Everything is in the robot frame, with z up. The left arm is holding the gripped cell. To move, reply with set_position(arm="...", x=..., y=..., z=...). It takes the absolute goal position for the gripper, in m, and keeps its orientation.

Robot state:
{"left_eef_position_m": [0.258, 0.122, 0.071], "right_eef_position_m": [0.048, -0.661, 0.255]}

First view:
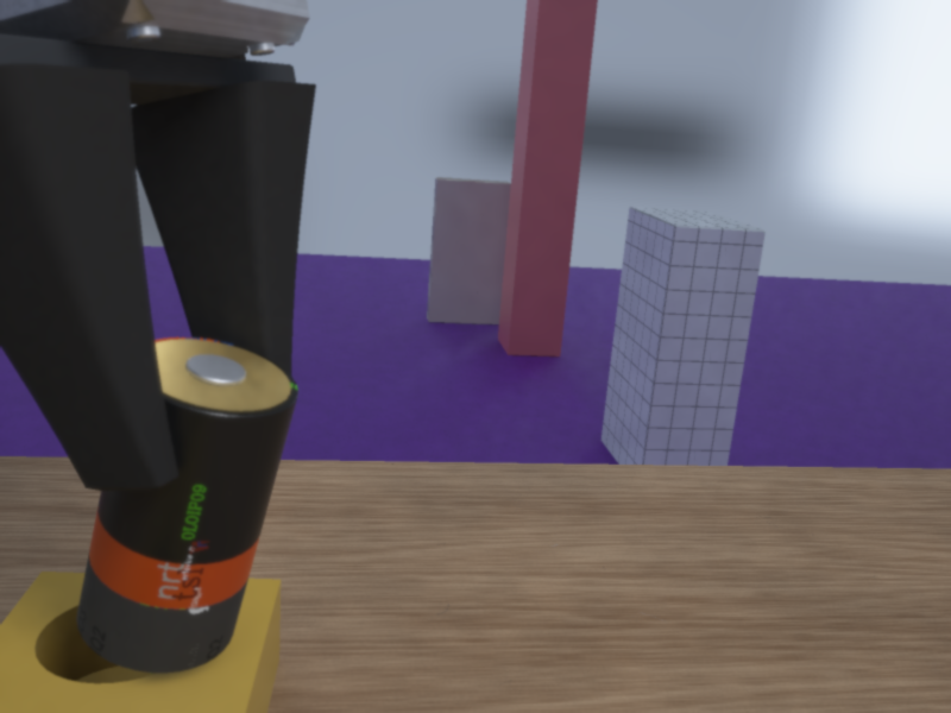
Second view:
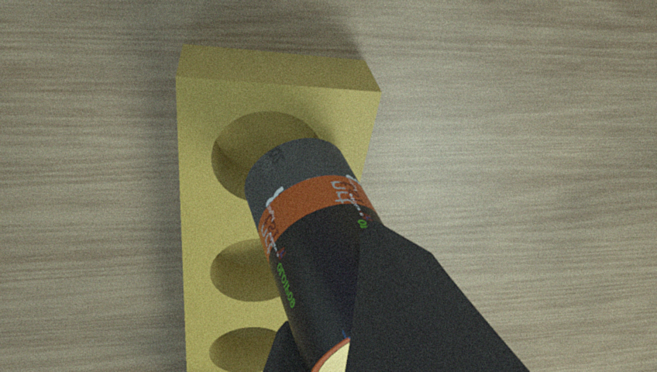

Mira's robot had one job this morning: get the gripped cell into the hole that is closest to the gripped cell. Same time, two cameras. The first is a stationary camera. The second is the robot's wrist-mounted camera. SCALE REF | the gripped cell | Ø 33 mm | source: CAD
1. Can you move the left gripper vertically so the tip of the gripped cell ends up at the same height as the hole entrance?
set_position(arm="left", x=0.258, y=0.122, z=0.065)
